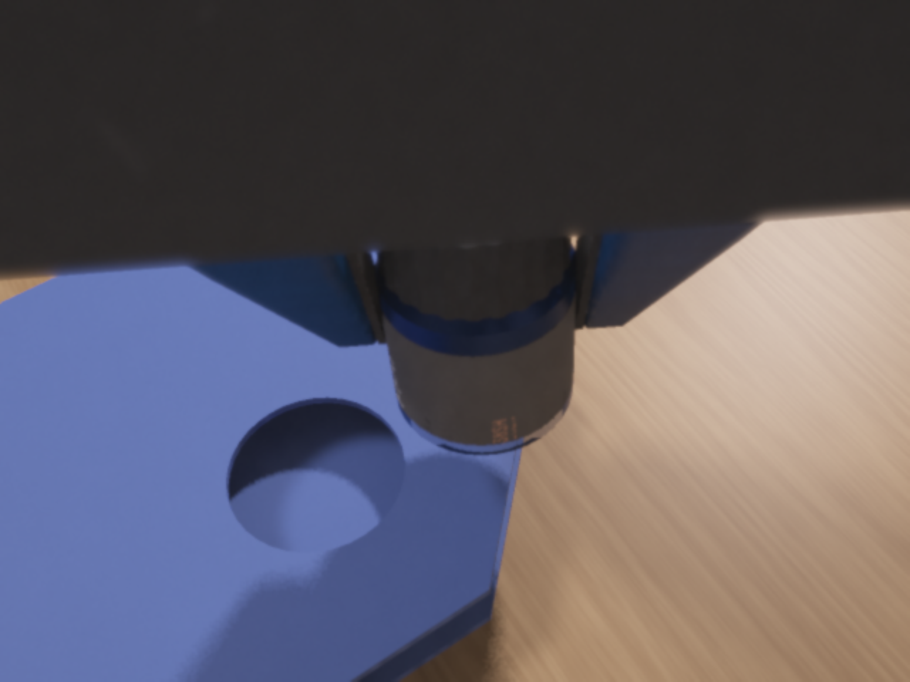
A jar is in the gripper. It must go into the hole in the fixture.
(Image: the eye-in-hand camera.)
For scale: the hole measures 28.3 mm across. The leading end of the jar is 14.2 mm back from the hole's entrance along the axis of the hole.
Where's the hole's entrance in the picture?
(315, 470)
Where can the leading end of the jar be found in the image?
(484, 391)
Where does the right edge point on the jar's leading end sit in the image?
(557, 378)
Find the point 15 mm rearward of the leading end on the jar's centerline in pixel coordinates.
(479, 322)
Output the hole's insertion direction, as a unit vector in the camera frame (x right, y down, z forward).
[0.05, 0.62, 0.78]
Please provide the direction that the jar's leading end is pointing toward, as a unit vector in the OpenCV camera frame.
[0.07, 0.67, 0.74]
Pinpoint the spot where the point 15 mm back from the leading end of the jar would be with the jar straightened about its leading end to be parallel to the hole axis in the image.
(481, 327)
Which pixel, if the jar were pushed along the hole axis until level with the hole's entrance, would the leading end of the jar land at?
(487, 443)
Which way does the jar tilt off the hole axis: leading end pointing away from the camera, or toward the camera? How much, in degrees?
4° toward
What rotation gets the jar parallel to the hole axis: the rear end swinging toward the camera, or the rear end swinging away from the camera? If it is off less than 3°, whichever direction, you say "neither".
Toward
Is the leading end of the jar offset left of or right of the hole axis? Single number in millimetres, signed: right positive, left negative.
27.4
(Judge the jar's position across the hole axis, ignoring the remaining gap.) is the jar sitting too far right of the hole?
yes
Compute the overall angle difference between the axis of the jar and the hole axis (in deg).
4
